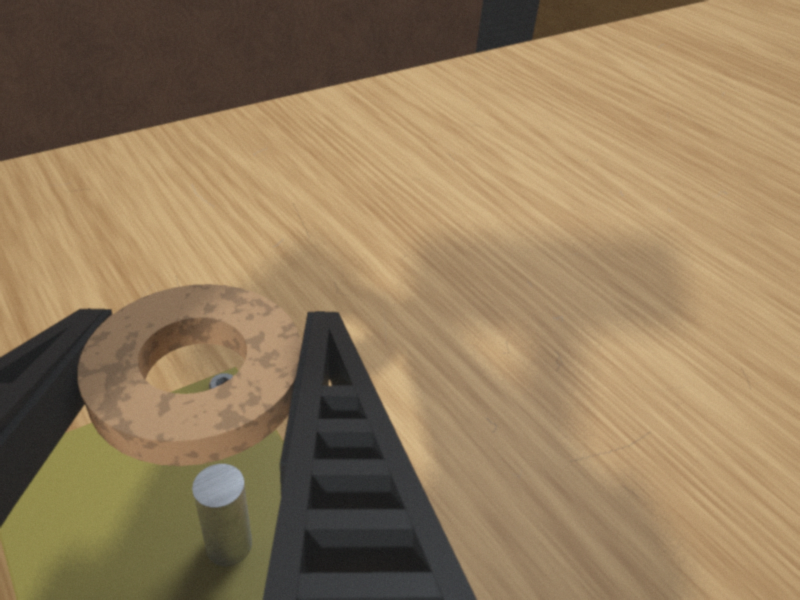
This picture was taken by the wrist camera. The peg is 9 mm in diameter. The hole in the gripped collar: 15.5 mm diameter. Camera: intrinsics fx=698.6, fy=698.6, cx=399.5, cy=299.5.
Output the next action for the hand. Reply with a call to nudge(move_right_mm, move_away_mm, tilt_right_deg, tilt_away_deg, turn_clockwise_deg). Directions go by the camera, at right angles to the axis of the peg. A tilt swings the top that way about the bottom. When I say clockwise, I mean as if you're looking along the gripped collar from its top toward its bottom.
nudge(0.2, 0.7, 0, 0, 0)
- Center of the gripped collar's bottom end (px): [198, 379]
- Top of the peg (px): [218, 484]
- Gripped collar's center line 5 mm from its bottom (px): [193, 357]
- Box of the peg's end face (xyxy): [192, 464, 243, 506]
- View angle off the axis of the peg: 35°
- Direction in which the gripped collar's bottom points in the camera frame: [-0.07, 0.75, 0.66]
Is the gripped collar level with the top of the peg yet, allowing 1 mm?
No
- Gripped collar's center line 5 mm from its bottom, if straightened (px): [193, 357]
